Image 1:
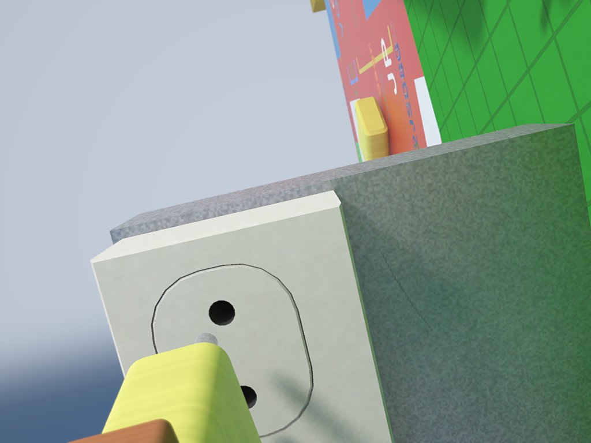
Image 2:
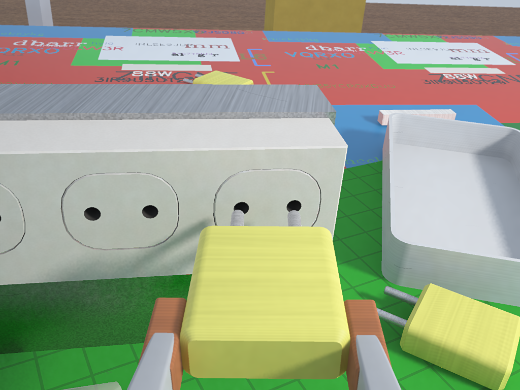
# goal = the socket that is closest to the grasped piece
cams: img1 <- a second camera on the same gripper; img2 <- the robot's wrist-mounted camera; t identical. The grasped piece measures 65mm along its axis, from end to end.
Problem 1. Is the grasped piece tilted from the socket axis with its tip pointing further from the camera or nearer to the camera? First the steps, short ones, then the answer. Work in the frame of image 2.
Tip at (265, 214)
50 mm back along its center line: (265, 316)
If it were straight, that would be at (298, 319)
The difference has a component of 10.2 px nearer to the camera
At about 2.75 px/mm, that's 10.2 / 2.75 = 3.7 mm
Its back end leans asin(3.7 / 50) = 4° that way, so its tip points further from the camera
Answer: further

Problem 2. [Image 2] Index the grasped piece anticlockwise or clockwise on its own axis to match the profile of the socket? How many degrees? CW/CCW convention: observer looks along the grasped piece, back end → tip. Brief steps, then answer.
Across its tip, its midline runs from (231, 214) to (299, 215)
Matched to the socket, that would run from (231, 212) to (299, 216)
So it's rolled about 3° anticlockwise
Answer: clockwise, 3°

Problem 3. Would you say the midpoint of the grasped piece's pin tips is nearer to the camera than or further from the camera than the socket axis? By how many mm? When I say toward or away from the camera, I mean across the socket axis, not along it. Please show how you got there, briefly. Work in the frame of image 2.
Image 2: tip at (265, 214), socket at (267, 207)
Image 1: tip at (222, 382), socket at (233, 355)
Let g be the gap along the axis, d the offset away from image 2's camera, and s the offset to the right in image 2
s ≈ -1.4 mm
In image 2 it looks 2.1 mm out along the axis: 0.56 g + 0.83 d + 0.01 s = 2.1
In image 1 it looks 5.4 mm out along the axis: 0.38 g - 0.67 d - 0.64 s = 5.4
Solving: g = 7.5 mm, d = -2.5 mm
Answer: nearer, 2.5 mm
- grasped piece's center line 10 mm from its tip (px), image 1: (217, 414)
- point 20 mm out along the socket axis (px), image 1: (221, 398)
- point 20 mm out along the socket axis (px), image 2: (278, 240)
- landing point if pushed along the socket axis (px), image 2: (262, 203)
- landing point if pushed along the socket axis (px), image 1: (226, 367)

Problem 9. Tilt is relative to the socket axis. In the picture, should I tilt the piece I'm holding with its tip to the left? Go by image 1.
No

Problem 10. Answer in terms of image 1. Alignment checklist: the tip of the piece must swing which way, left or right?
right
